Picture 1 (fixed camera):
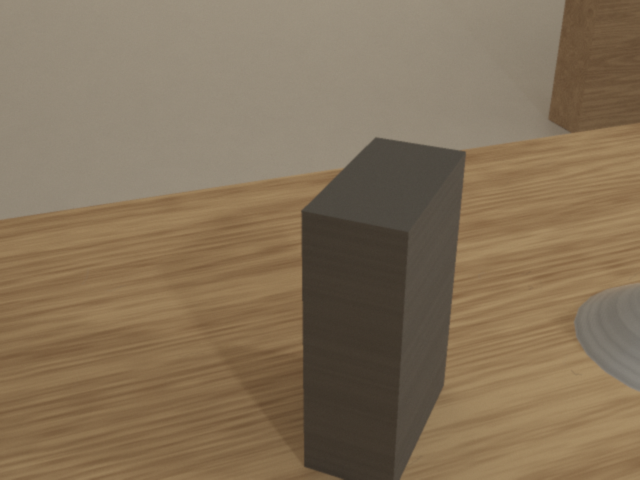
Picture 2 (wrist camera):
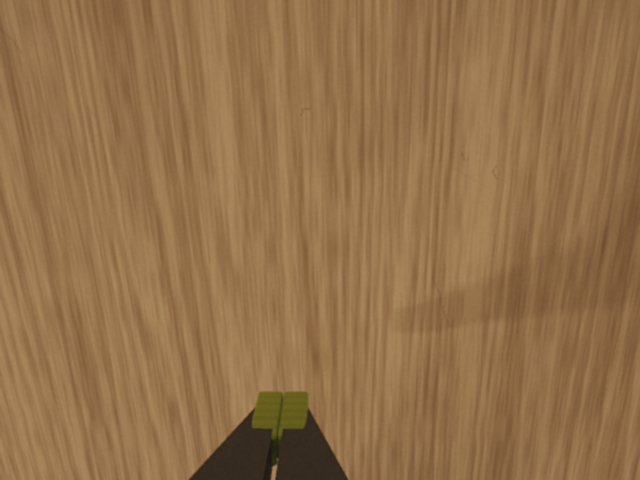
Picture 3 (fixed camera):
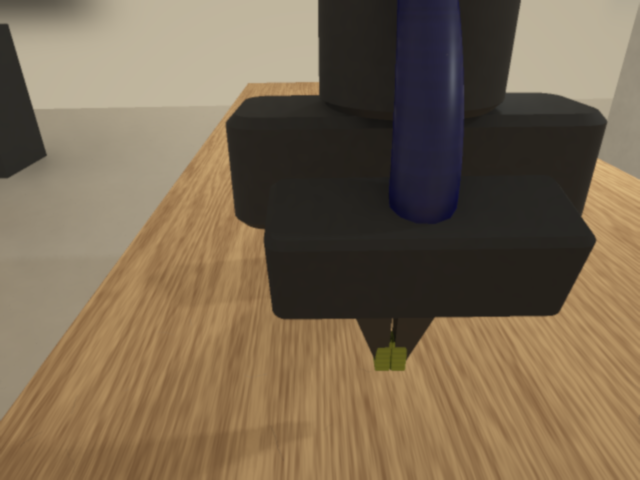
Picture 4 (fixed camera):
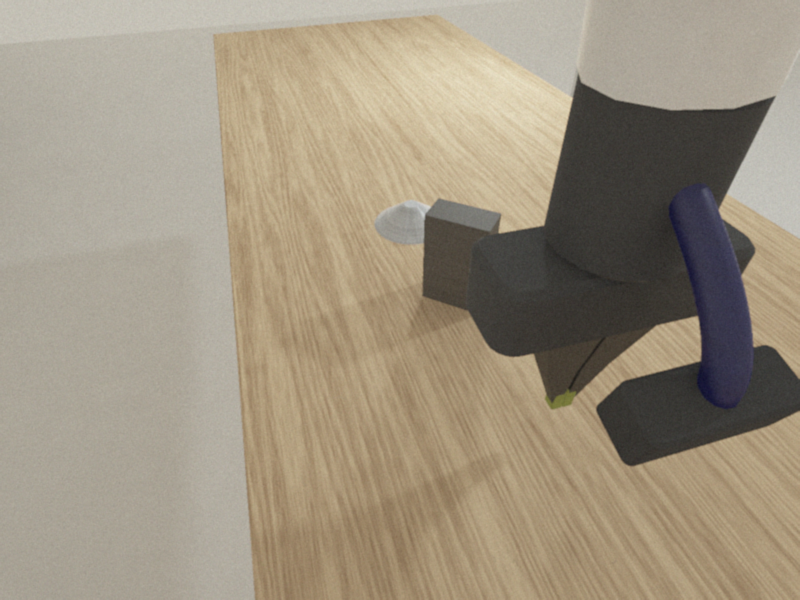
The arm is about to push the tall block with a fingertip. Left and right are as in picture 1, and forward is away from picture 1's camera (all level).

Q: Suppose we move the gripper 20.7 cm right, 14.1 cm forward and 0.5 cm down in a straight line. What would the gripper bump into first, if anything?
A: The tall block
